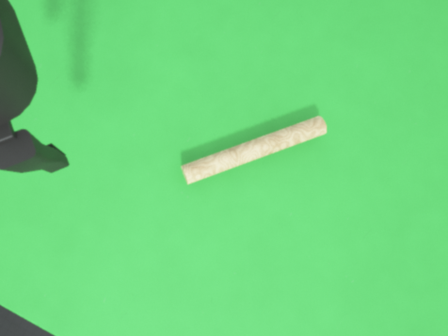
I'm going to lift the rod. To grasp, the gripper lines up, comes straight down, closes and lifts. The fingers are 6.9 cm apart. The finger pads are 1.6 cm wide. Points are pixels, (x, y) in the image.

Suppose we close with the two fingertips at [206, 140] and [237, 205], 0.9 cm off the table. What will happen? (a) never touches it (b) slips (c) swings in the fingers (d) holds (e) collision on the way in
d
